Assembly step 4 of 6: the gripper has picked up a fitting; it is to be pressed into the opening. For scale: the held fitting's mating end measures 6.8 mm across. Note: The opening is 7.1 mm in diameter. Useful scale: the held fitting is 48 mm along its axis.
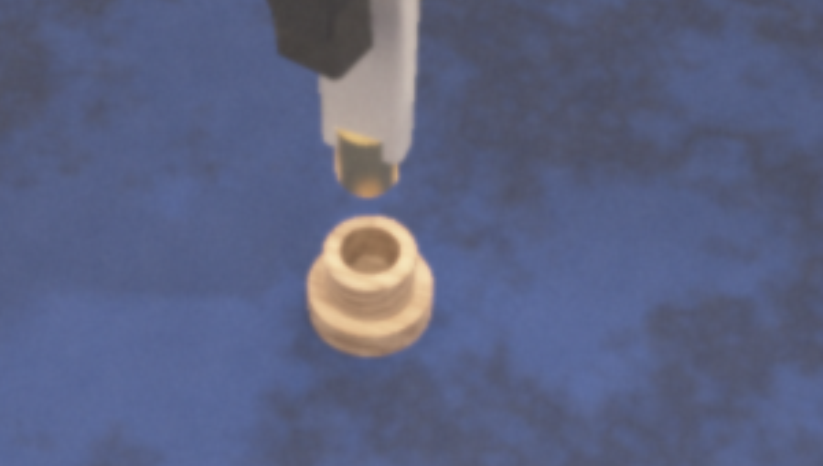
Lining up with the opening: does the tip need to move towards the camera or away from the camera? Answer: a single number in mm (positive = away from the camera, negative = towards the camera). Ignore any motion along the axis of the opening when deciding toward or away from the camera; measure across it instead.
-2.2
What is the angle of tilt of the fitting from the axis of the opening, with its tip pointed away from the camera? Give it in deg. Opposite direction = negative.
0
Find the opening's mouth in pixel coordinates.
(369,250)
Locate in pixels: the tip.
(367,174)
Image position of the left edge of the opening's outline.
(339,250)
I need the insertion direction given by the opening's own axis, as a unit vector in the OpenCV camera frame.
[-0.01, 0.52, 0.85]
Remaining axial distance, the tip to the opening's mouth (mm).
10.8 mm
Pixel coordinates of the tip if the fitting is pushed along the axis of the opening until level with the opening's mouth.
(368,235)
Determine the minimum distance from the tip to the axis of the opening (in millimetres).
2.2 mm
